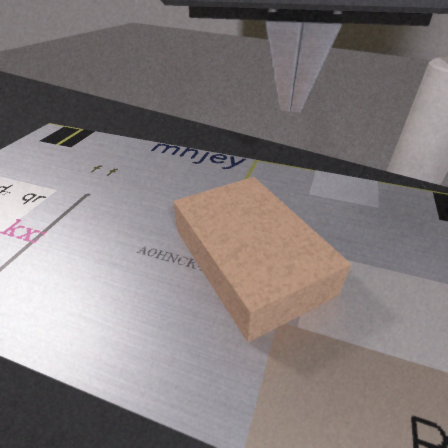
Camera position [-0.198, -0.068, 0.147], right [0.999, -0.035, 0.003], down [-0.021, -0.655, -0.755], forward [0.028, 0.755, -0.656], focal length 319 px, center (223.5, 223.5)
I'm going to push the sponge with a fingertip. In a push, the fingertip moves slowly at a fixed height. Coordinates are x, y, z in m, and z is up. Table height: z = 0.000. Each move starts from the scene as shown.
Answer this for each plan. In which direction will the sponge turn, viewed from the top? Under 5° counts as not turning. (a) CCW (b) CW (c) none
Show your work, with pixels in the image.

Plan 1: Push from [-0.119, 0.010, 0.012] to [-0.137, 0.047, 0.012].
Center of mass: [251, 245]
Path: [386, 329] to [324, 269]
Looking along the push, its line passes 0.027 m right of the center of mass.
Pushing on the right turns it counterclockwise.
Answer: a

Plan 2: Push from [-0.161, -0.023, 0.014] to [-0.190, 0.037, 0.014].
Center of mass: [251, 245]
Path: [315, 406] to [230, 284]
Looking along the push, its line passes 0.025 m left of the center of mass.
Pushing on the left turns it clockwise.
Answer: b

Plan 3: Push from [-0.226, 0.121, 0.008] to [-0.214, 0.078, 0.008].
Center of mass: [251, 245]
Path: [175, 198] to [190, 239]
Looking along the push, its line passes 0.032 m right of the center of mass.
Pushing on the right turns it counterclockwise.
Answer: a
